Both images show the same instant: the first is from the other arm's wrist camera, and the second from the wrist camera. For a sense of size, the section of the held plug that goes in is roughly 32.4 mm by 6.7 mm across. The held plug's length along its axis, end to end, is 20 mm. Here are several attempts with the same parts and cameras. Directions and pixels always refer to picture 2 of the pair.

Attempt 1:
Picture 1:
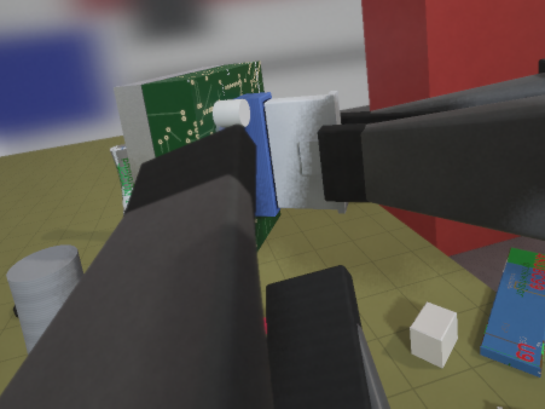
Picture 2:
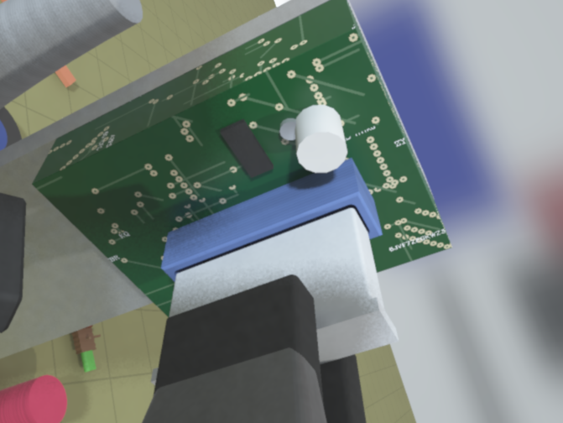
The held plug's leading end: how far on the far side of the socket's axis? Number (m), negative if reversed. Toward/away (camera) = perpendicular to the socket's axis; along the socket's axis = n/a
0.000

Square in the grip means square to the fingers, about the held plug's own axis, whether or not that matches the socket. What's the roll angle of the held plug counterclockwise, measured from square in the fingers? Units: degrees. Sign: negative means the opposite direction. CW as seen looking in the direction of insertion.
0

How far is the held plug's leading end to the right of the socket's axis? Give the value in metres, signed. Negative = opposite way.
0.000

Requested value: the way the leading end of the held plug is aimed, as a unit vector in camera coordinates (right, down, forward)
[0.00, -0.62, 0.78]

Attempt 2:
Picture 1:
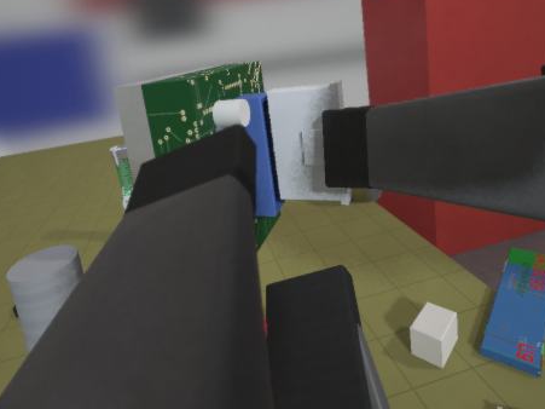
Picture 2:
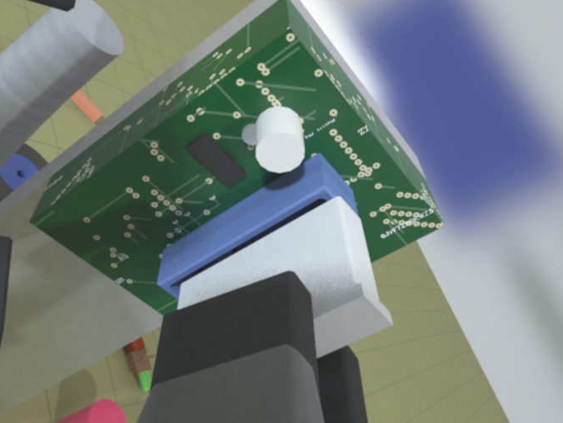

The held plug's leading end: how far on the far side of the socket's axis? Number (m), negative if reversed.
-0.002

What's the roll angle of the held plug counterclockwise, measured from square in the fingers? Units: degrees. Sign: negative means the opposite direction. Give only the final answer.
9

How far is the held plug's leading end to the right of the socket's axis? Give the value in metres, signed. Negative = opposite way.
0.002

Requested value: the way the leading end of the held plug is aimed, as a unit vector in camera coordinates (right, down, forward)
[-0.01, -0.61, 0.79]
